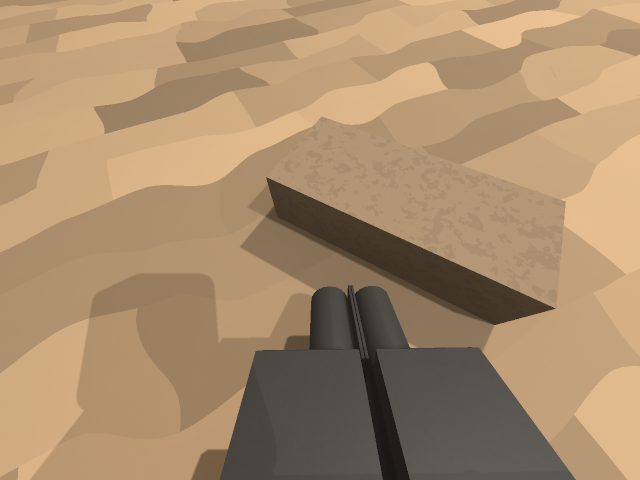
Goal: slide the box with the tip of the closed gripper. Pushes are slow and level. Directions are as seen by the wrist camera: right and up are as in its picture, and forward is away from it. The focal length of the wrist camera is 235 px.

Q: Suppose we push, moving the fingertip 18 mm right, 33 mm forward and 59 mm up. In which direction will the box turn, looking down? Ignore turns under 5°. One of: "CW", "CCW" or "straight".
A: CW
